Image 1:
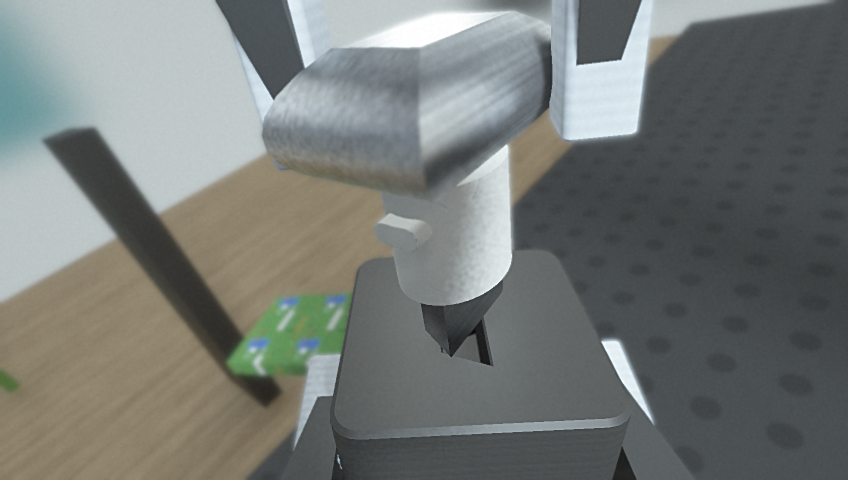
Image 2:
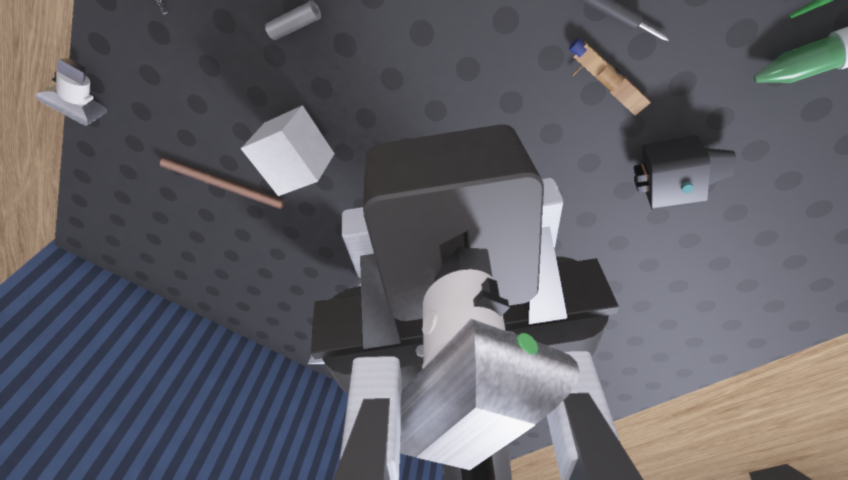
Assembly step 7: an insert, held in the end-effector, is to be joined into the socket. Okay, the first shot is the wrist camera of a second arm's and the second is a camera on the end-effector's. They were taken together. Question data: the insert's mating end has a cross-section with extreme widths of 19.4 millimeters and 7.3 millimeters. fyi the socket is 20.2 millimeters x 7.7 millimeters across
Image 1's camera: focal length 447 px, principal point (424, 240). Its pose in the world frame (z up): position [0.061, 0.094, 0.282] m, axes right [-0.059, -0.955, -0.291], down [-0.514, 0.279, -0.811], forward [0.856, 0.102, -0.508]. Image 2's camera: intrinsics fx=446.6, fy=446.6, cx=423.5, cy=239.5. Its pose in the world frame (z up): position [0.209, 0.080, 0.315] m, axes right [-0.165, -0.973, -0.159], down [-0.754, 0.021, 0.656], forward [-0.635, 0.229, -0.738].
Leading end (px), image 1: (461, 317)
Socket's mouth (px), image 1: (461, 324)
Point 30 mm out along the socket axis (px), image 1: (461, 173)
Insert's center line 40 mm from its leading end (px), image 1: (436, 97)
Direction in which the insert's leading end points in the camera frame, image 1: [0.13, 0.84, 0.53]
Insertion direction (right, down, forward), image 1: [0.05, 0.85, 0.52]
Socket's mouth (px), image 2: (456, 261)
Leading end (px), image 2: (457, 266)
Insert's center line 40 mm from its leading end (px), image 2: (468, 400)
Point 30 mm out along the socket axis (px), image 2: (475, 350)
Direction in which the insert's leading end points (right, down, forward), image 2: [-0.01, -0.65, 0.76]
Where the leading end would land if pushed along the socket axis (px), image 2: (456, 261)
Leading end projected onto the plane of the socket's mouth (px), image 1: (461, 324)

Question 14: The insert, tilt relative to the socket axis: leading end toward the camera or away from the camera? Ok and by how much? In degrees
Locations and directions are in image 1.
Away, 1°

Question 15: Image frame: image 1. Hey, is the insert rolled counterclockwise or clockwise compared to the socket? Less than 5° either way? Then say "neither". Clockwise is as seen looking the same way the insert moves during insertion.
Clockwise

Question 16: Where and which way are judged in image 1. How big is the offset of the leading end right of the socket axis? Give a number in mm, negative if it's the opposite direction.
0.0
